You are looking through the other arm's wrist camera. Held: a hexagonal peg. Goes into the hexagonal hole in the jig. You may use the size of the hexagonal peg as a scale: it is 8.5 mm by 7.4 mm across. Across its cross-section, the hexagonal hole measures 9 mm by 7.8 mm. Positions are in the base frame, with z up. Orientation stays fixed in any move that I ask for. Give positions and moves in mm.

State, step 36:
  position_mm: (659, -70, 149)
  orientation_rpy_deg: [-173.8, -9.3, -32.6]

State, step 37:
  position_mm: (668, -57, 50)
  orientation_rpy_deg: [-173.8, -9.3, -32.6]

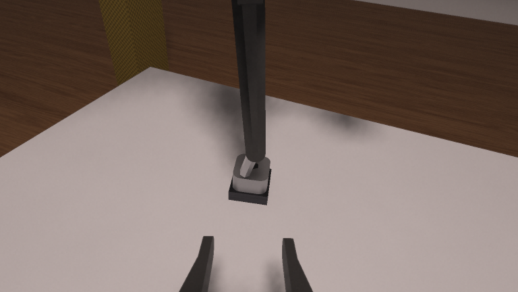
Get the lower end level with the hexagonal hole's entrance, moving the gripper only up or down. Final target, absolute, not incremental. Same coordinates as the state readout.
(668, -57, 48)

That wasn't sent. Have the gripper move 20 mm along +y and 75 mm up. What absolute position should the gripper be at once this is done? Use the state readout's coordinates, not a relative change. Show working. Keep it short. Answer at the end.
Now at (668, -57, 50)
Move by (0, 20, 75)
x: 668 + 0 = 668
y: -57 + 20 = -37
z: 50 + 75 = 125
Answer: (668, -37, 125)

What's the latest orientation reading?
[-173.8, -9.3, -32.6]
